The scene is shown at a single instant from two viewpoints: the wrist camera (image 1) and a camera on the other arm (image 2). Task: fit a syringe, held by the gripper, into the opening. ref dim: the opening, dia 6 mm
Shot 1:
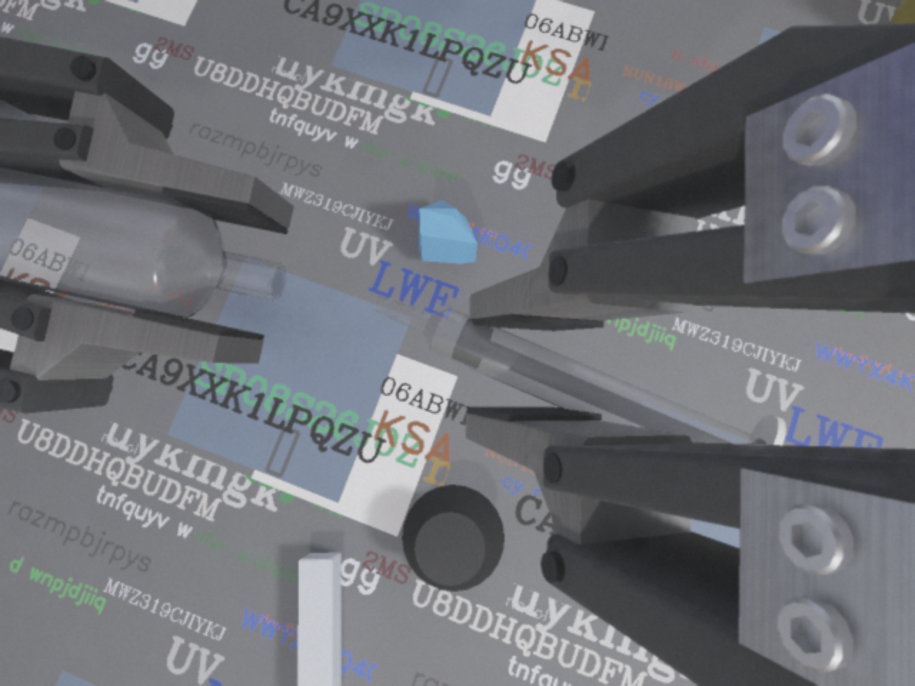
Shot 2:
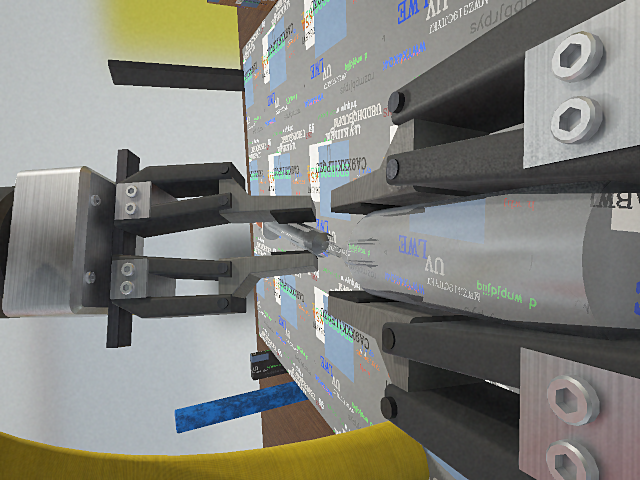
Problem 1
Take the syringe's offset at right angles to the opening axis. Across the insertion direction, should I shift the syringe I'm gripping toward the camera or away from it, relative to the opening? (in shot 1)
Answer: I should shift it toward the camera.
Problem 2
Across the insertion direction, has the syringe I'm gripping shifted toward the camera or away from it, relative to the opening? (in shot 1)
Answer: It has shifted away from the camera.
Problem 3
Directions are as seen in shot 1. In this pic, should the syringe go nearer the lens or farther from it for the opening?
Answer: Nearer
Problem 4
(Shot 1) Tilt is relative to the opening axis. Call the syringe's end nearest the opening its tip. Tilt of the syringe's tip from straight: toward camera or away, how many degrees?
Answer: Away, 1.7°
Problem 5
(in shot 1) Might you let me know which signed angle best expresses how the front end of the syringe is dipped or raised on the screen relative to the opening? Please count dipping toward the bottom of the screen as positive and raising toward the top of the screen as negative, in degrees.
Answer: -11.0°
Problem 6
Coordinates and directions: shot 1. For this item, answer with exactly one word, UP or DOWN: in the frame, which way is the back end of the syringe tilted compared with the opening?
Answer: DOWN
